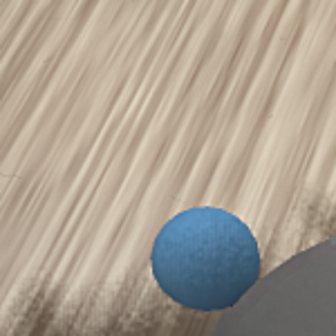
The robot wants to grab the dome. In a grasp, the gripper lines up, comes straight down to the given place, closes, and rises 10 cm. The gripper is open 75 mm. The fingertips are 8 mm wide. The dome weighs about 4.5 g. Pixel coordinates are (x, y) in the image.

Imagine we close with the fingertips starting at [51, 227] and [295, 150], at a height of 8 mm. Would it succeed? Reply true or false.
false
